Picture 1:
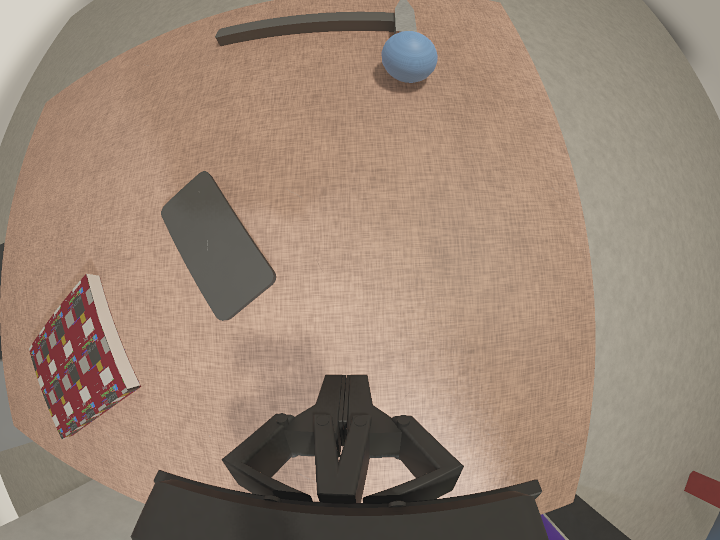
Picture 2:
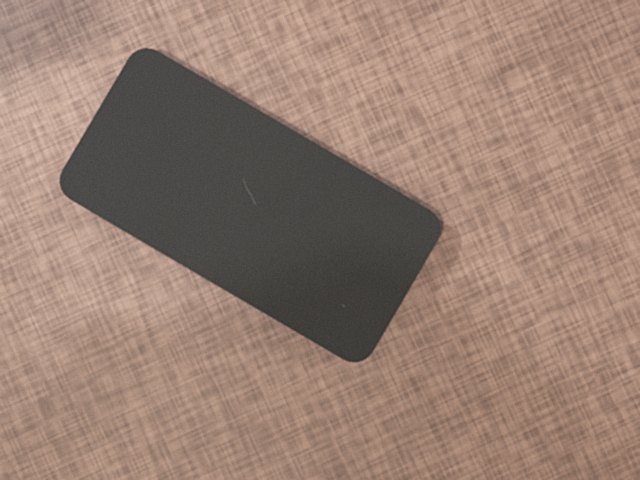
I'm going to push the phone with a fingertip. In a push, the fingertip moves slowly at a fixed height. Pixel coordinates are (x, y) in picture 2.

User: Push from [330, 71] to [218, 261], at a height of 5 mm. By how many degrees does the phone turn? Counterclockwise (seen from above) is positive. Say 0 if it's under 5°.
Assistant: 0
